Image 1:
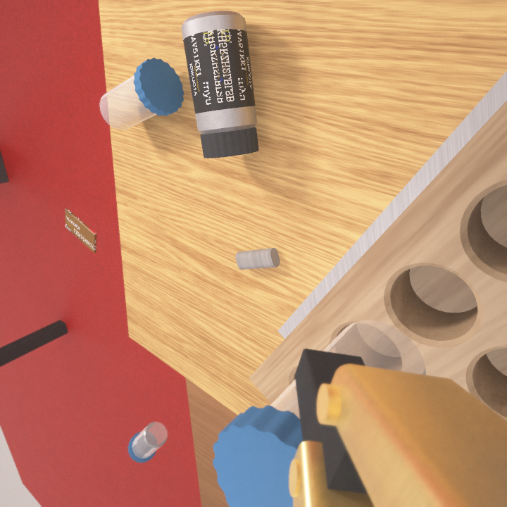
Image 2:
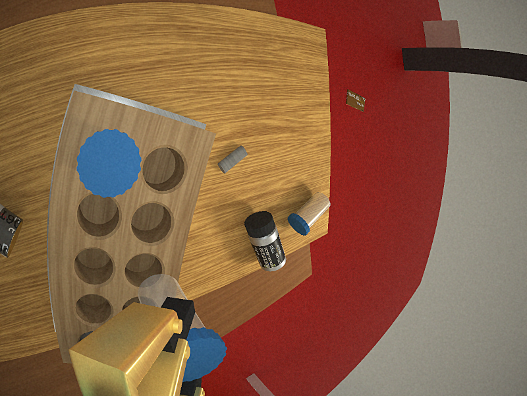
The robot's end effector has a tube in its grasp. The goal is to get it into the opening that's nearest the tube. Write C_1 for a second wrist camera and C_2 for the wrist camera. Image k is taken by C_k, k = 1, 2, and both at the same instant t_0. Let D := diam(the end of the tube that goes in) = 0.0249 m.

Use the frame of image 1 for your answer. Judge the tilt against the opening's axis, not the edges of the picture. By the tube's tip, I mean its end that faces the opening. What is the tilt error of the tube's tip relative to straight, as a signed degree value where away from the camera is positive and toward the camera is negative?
+2.5°
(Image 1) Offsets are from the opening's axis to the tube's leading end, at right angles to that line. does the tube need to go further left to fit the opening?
no
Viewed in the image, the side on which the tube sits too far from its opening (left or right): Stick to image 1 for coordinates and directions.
Left
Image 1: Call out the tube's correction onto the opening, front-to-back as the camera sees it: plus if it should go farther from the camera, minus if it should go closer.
-5.4 mm
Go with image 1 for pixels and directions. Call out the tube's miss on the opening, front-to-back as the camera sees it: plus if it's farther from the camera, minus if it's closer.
+5.4 mm
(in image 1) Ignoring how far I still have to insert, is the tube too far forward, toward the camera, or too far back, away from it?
It's too far back.
